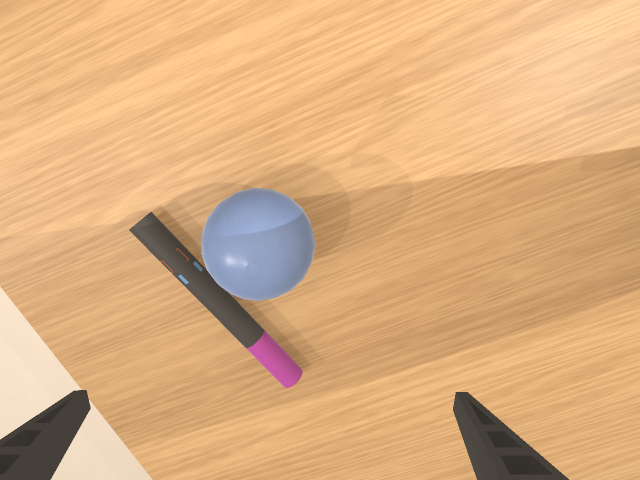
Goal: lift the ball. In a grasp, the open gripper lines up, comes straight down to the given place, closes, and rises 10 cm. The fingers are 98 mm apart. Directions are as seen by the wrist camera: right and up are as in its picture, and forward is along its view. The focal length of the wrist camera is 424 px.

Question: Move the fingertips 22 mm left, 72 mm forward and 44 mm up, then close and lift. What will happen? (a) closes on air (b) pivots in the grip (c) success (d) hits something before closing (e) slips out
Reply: a
